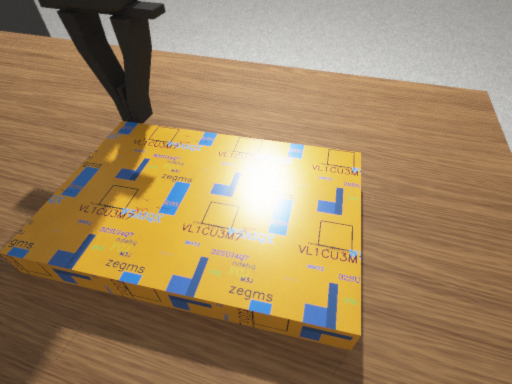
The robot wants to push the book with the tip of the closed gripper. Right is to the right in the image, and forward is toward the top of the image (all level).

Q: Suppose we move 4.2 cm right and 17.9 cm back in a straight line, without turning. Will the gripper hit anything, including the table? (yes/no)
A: yes
